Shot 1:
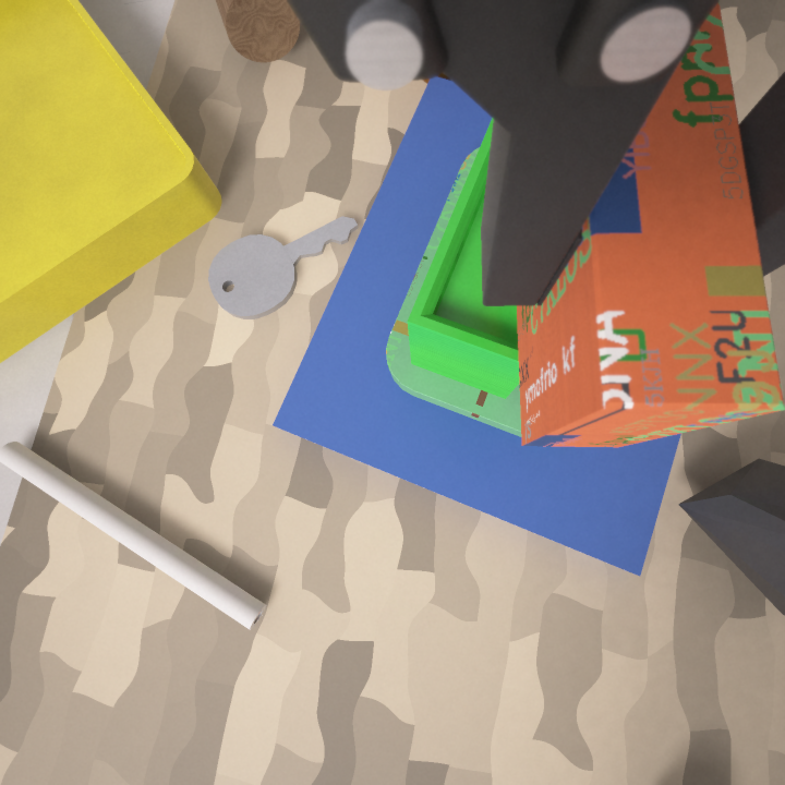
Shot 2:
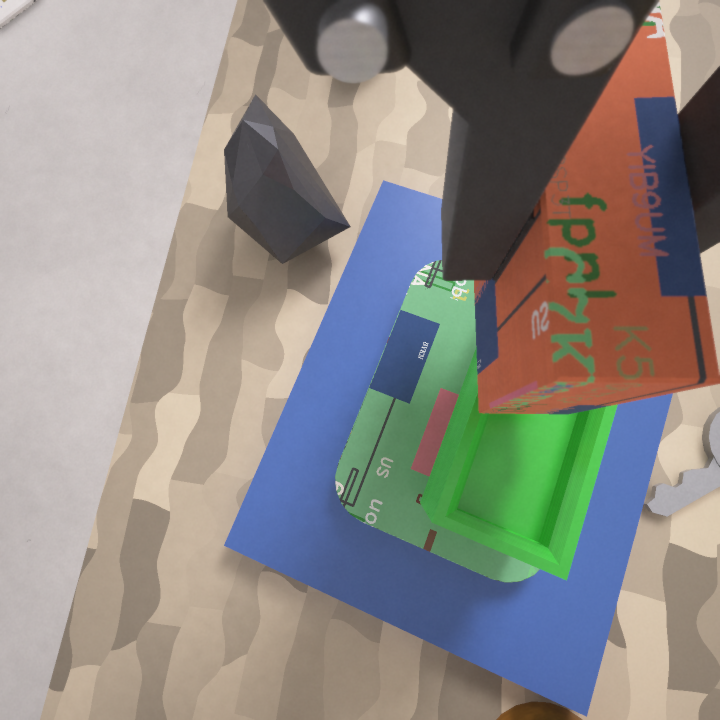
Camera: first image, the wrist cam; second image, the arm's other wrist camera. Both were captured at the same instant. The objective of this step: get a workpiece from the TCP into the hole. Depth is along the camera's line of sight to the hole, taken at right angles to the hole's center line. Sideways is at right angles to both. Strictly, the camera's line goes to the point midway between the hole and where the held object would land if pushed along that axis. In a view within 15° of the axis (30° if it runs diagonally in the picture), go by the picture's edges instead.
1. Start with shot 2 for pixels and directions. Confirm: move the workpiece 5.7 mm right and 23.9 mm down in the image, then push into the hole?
No. Turn the workpiece 21 degrees clockwise, as seen from its tail end. Then make that move, and guide it straight in.
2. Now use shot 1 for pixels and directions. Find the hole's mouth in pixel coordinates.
(521, 209)
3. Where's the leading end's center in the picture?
(560, 307)
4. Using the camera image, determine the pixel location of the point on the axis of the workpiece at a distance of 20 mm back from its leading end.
(597, 257)
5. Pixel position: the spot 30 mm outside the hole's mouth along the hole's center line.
(562, 91)
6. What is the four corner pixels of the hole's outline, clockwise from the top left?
(521, 92), (603, 114), (521, 341), (432, 310)
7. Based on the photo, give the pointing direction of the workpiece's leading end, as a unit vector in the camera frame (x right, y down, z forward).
[0.06, 0.21, 0.98]
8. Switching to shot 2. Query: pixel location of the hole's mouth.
(547, 397)
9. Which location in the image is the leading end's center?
(514, 285)
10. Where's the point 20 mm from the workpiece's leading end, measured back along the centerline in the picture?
(548, 240)
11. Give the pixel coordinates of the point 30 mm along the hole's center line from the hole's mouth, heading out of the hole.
(625, 370)
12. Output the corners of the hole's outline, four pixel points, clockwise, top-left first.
(543, 264), (629, 292), (552, 550), (458, 510)
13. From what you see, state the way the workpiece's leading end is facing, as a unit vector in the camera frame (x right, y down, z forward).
[0.06, 0.21, 0.98]
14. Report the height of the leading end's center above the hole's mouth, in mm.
2.7 mm
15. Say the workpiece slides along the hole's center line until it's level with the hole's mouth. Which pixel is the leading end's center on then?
(510, 290)
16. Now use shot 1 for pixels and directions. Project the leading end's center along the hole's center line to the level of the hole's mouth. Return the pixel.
(556, 312)
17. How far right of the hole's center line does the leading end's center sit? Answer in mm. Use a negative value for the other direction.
16.1
